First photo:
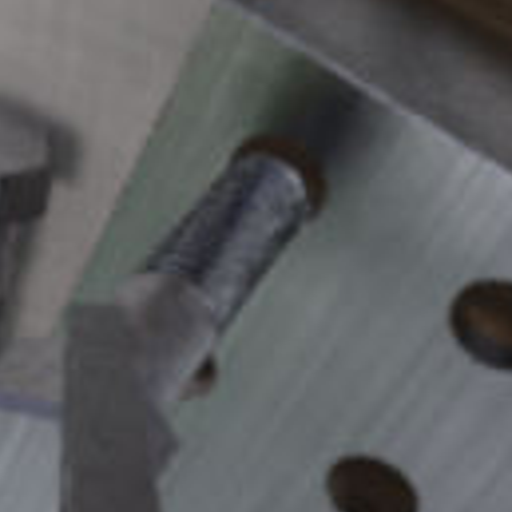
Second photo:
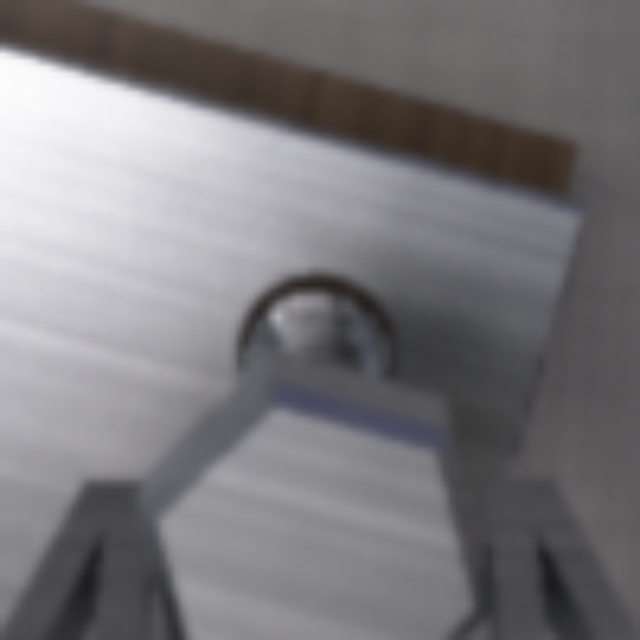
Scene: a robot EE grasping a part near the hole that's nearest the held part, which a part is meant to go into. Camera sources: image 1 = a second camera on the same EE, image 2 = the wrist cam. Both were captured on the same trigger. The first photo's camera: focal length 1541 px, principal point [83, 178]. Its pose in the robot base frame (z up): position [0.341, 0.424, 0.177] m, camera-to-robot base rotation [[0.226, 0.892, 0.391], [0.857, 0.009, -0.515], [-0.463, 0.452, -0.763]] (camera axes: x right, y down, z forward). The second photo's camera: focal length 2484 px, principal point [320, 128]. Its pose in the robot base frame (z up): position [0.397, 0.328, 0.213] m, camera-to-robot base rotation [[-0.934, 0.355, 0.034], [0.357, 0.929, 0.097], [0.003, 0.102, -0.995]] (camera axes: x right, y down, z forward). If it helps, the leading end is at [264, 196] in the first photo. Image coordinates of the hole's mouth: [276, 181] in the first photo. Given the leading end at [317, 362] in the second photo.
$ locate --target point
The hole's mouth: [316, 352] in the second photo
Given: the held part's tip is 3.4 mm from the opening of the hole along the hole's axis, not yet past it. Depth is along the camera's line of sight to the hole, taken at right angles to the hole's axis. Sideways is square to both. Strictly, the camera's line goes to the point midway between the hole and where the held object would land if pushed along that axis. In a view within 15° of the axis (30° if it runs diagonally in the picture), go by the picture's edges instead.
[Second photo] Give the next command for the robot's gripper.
It's lined up and straight, so slide it straight in.
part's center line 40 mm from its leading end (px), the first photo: [83, 421]
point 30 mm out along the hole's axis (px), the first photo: [152, 333]
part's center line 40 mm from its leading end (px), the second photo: [316, 518]
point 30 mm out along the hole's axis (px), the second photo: [317, 454]
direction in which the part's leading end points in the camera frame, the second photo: [0.00, -0.10, 0.99]
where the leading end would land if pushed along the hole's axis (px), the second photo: [317, 352]
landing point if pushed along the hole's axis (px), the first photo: [277, 180]
